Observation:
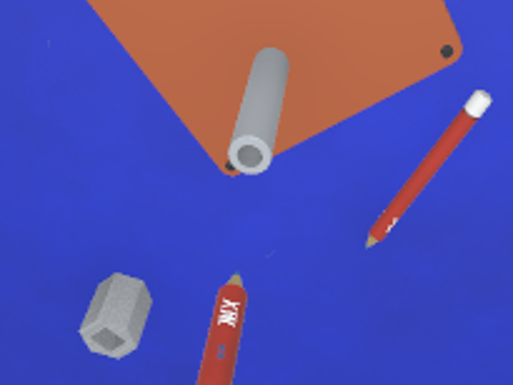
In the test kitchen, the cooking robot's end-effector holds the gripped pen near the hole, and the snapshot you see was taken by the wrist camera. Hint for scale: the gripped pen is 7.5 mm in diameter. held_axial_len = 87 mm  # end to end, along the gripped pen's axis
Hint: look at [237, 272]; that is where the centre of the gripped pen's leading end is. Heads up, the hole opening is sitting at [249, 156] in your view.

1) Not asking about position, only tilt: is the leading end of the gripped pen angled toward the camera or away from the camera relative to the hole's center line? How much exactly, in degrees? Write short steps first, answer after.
If it were straight, the gripped pen would be seen about 43° from end-on
It's seen about 39° from end-on
Its tail end leans 43 - 39 = 4° toward the camera, so its leading end points away from the camera
Answer: 4° away

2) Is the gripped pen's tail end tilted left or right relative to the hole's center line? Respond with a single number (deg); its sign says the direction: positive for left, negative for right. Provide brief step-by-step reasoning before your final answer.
Leading end at [237, 272]
30 mm back along its center line: [220, 355]
If it were straight, that would be at [218, 360]
The difference has a component of 0.5 px right
At about 4.46 px/mm, that's 0.5 / 4.46 = 0.1 mm
Its tail end leans asin(0.1 / 30) = 0° that way
Answer: 0
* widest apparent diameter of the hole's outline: 26 px
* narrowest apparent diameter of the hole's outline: 22 px
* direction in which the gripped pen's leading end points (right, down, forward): [0.07, -0.68, 0.73]
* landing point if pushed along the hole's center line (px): [260, 163]
